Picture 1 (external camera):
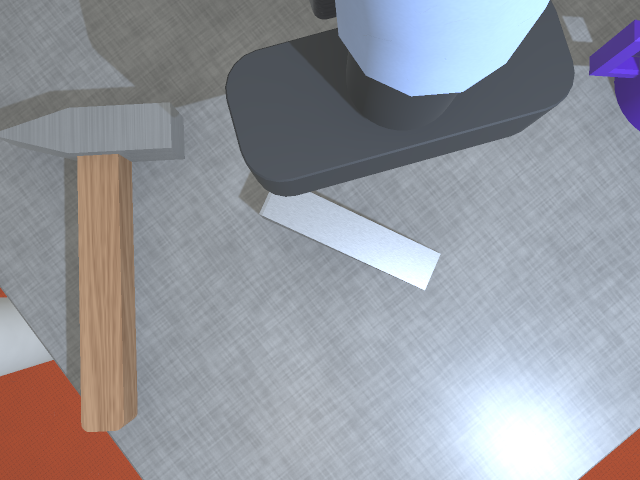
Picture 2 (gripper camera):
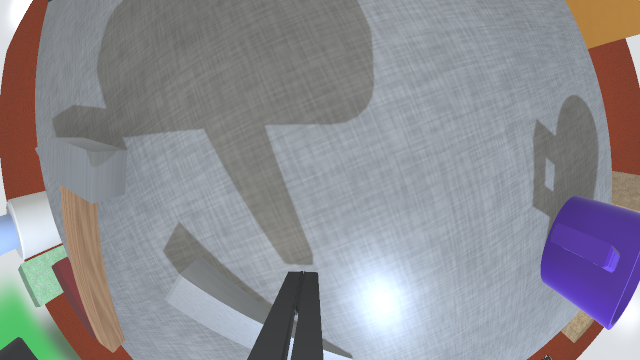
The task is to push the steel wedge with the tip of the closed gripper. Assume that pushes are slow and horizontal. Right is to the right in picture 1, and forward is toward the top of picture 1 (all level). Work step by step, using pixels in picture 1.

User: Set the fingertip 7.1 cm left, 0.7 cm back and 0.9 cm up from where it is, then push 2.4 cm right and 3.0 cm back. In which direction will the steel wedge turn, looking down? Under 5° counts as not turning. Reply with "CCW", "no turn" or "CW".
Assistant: Center of mass: [331, 225]
Path: [254, 170] to [292, 217]
Looking along the push, its line passes 1.6 cm right of the center of mass.
Pushing on the right turns it counterclockwise.
Answer: CCW
